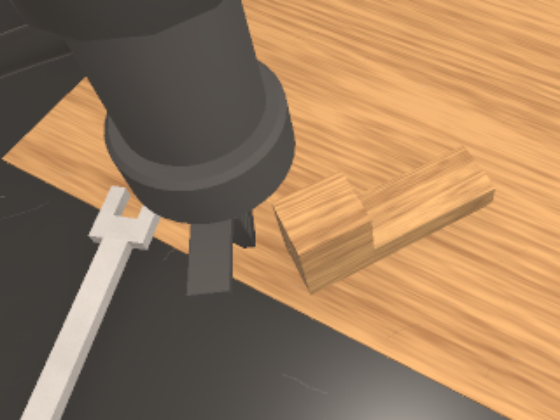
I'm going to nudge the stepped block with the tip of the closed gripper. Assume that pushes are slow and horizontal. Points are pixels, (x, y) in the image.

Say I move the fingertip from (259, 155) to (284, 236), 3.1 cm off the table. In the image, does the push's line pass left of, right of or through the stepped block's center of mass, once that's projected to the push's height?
Left of it

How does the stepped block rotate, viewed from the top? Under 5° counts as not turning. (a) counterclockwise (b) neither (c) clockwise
a
